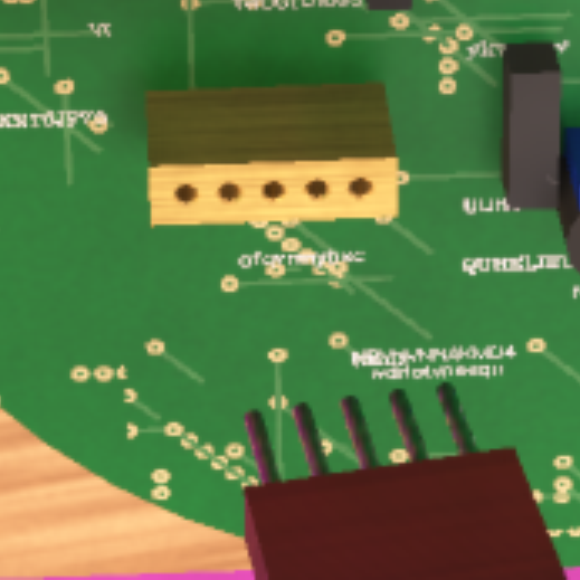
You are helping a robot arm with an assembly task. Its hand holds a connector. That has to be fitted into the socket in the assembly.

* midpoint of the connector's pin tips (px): (349, 403)
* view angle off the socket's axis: 40°

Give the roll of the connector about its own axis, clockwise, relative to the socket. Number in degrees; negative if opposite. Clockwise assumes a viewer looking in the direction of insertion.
0

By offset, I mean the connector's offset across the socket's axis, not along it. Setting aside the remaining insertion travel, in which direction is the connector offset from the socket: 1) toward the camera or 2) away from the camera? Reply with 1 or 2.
1

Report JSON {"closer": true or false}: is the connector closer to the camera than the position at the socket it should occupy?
{"closer": true}
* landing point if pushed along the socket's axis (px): (319, 172)
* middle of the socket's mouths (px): (273, 191)
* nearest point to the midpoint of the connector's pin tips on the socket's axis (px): (297, 423)
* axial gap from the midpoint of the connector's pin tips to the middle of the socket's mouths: 18.1 mm

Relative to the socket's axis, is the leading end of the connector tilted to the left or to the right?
left
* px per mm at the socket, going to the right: 17.2
